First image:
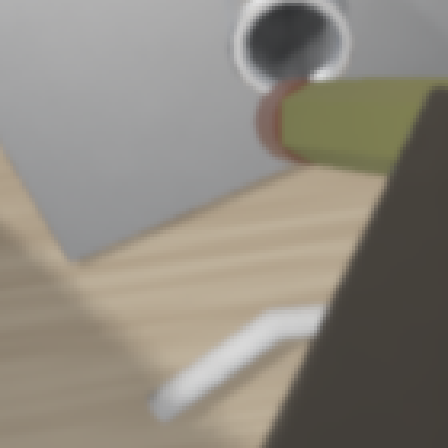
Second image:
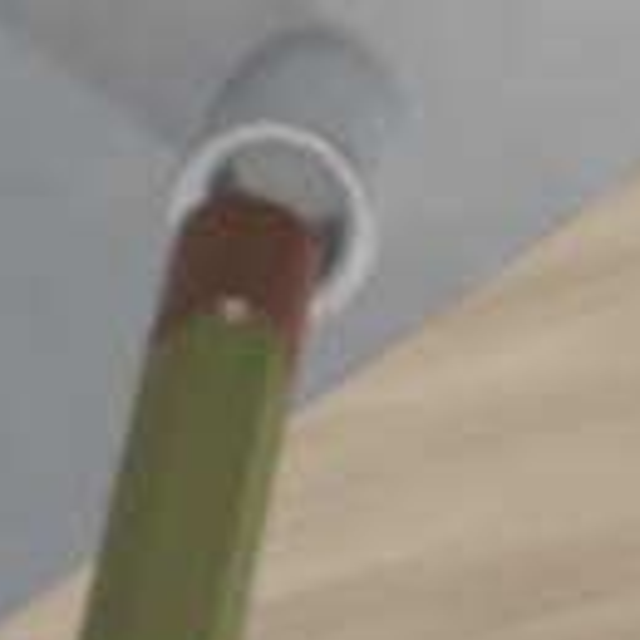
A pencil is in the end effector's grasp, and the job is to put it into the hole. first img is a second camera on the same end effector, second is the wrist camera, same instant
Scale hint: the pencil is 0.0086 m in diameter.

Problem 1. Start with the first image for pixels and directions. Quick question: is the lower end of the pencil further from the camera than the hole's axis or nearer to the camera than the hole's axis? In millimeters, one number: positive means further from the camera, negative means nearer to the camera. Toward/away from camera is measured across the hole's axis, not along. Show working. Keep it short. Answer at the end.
The first image: leading end at (294, 120), hole at (291, 45)
The second image: leading end at (248, 240), hole at (268, 227)
Let g be the gap along the axis, d the offset away from the first image's camera, and s the offset to the right in the first image
s ≈ -1.0 mm
In the first image it looks 7.5 mm out along the axis: 0.43 g + 0.9 d = 7.5
In the second image it looks 1.2 mm out along the axis: 0.25 g - 0.69 d + 0.68 s = 1.2
Solving: g = 13.2 mm, d = 2.0 mm
Answer: 2.0
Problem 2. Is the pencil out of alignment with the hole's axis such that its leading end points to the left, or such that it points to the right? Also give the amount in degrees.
Left, 12 degrees
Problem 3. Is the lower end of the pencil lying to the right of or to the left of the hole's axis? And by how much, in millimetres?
Left, 1.0 mm
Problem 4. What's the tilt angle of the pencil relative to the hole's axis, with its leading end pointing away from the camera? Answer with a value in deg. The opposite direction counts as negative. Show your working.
Leading end at (294, 120)
30 mm back along its center line: (367, 125)
If it were straight, that would be at (320, 271)
The difference has a component of 117.5 px nearer to the camera
At about 9.76 px/mm, that's 117.5 / 9.76 = 12.0 mm
Its rear end leans asin(12.0 / 30) = 24° that way, so its leading end points further from the camera
Answer: 24
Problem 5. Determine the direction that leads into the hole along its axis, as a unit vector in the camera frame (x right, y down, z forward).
[-0.20, -0.40, 0.90]
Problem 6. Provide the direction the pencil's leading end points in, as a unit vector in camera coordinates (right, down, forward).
[-0.34, 0.05, 0.94]
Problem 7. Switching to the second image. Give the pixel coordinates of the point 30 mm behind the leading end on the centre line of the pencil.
(165, 616)
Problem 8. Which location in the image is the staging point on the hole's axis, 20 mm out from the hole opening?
(231, 310)
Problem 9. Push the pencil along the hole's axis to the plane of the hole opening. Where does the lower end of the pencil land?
(271, 189)
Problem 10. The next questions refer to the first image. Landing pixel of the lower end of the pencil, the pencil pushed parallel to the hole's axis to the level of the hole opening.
(285, 64)
